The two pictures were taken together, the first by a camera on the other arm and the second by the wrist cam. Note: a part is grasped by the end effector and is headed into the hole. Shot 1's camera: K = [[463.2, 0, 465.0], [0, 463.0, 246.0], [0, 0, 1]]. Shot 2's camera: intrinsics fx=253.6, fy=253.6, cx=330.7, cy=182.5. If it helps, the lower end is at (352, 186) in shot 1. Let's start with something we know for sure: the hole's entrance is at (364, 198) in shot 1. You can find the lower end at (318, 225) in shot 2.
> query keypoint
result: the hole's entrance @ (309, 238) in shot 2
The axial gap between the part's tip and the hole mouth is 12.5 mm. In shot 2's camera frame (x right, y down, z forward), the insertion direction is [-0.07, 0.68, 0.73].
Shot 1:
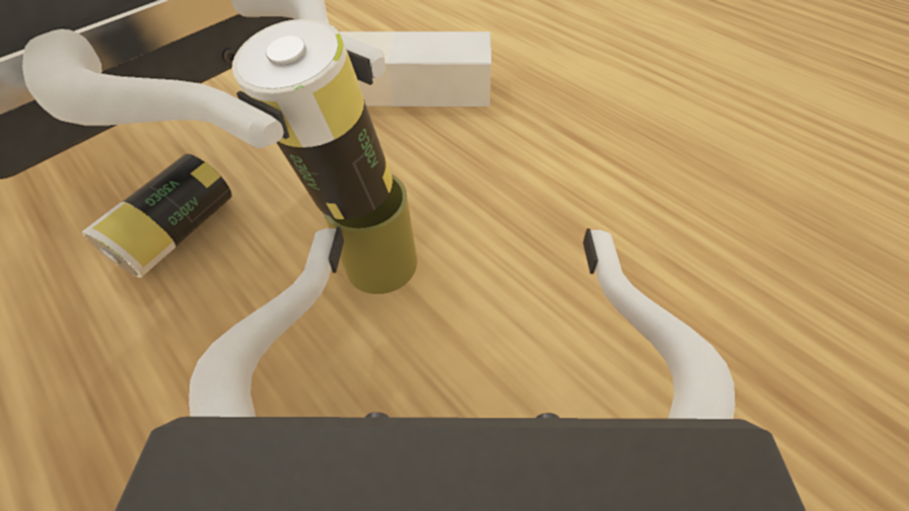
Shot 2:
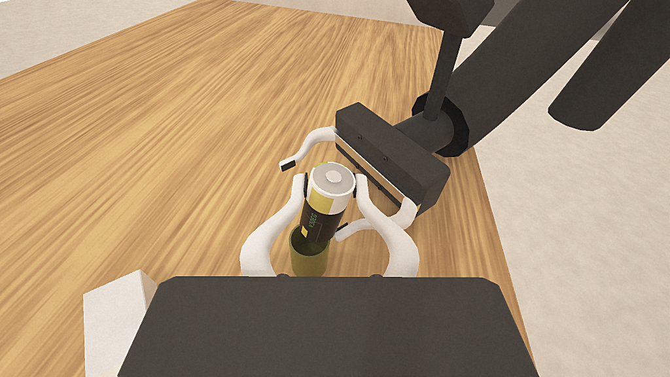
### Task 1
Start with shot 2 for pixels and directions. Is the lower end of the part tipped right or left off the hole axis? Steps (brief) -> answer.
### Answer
Lower end at (318, 225)
50 mm back along its center line: (333, 177)
If it were straight, that would be at (320, 176)
The difference has a component of 13.0 px right
At about 1.8 px/mm, that's 13.0 / 1.8 = 7.2 mm
Its top leans asin(7.2 / 50) = 8° that way, so its lower end points left
Answer: left
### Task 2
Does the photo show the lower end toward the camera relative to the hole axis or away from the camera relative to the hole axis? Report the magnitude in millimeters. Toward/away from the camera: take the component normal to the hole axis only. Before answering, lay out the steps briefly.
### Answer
Shot 2: lower end at (318, 225), hole at (309, 238)
Shot 1: lower end at (352, 186), hole at (364, 198)
Let g be the gap along the axis, d the offset away from shot 2's camera, and s the offset to the right in shot 2
s ≈ 5.6 mm
In shot 2 it looks 8.6 mm out along the axis: 0.5 g + 0.86 d - 0.03 s = 8.6
In shot 1 it looks 4.7 mm out along the axis: 0.7 g - 0.56 d - 0.44 s = 4.7
Solving: g = 12.6 mm, d = 2.9 mm
Answer: 2.9 mm away
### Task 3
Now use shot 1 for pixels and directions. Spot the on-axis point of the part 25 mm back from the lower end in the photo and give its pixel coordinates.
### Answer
(325, 130)
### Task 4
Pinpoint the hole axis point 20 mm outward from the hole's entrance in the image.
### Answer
(352, 155)
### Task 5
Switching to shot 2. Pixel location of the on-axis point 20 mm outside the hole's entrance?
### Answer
(309, 223)
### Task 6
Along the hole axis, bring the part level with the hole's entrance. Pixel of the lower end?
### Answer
(317, 235)
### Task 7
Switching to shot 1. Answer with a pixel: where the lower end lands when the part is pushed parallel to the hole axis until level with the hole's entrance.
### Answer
(360, 212)
